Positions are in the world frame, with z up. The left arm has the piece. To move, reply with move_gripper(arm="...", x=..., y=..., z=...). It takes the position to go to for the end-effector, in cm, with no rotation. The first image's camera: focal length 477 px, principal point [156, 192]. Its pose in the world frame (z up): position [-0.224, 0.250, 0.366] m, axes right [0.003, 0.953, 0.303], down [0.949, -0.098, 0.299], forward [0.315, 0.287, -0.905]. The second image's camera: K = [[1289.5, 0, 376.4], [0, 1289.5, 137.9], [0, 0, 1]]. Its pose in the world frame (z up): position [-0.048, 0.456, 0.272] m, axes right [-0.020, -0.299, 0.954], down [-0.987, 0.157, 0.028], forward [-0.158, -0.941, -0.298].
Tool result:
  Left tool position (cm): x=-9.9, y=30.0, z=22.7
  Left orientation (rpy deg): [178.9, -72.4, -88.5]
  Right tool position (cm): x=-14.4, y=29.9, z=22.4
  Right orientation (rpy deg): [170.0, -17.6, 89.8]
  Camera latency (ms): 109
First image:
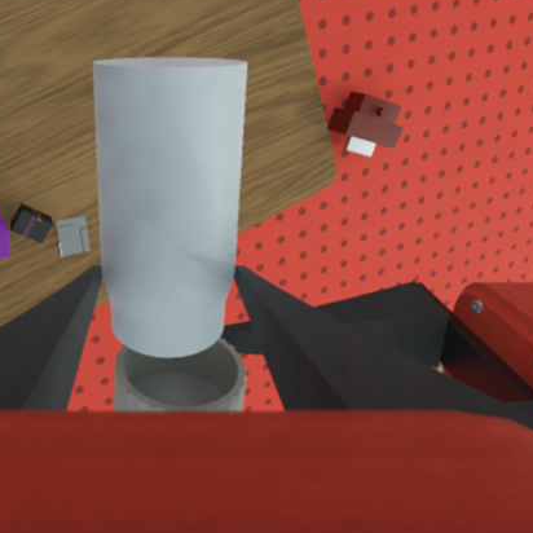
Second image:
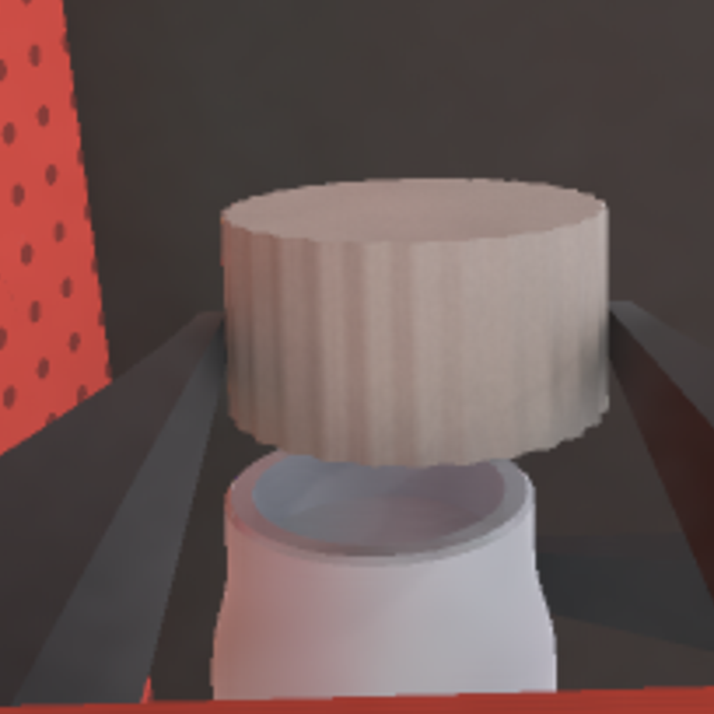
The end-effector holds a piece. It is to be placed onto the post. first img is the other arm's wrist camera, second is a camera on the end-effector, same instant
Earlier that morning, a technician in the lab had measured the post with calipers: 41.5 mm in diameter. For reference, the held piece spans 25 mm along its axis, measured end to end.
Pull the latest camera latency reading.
109 ms
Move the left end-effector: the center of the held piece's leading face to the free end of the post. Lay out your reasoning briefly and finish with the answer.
Now at x=-9.9, y=30.0, z=22.7
Move by x=-1.4, y=-0.3, z=-0.6
x: -9.9 - 1.4 = -11.3
y: 30.0 - 0.3 = 29.7
z: 22.7 - 0.6 = 22.1
So: move_gripper(arm="left", x=-11.3, y=29.7, z=22.1)
